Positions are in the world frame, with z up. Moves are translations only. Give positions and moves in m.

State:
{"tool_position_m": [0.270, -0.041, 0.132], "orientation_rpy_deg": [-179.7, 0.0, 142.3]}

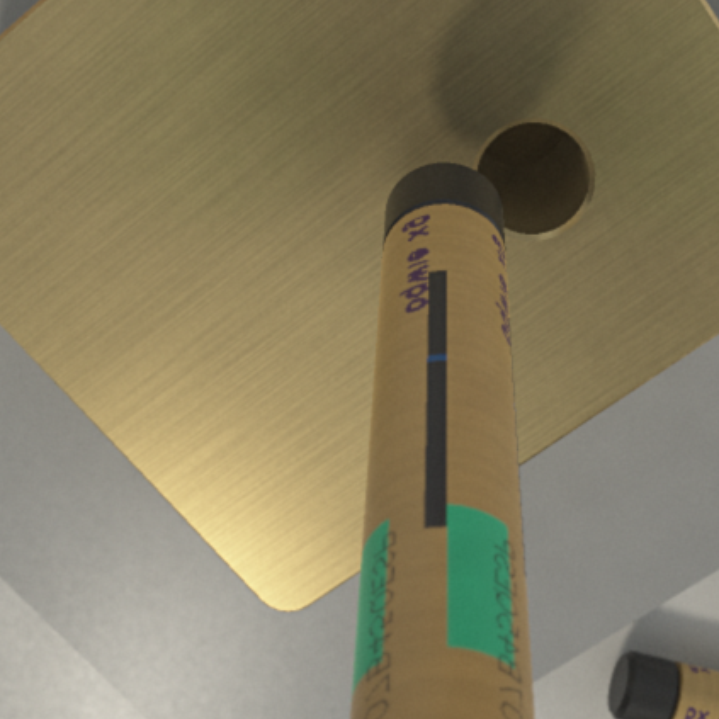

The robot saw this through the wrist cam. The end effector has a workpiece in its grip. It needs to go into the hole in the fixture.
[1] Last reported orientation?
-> [-179.7, 0.0, 142.3]
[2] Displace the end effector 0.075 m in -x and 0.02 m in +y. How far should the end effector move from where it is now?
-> [-0.075, 0.020, 0.000]
